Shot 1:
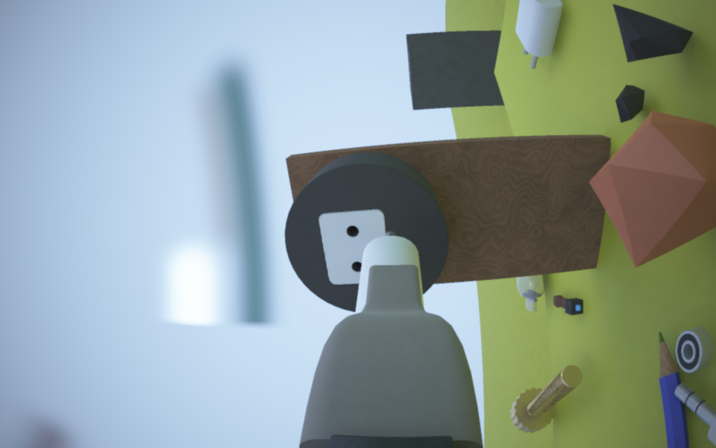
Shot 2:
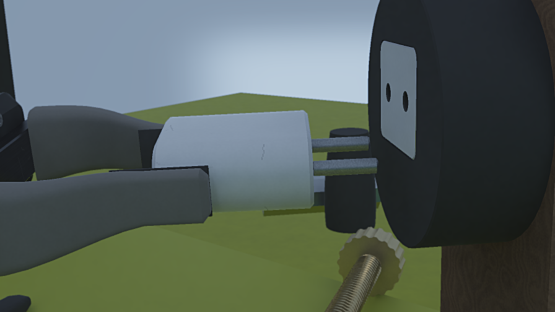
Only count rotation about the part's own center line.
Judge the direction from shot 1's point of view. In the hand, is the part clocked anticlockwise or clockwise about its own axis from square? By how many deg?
3° clockwise
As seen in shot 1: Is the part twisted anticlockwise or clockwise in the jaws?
clockwise
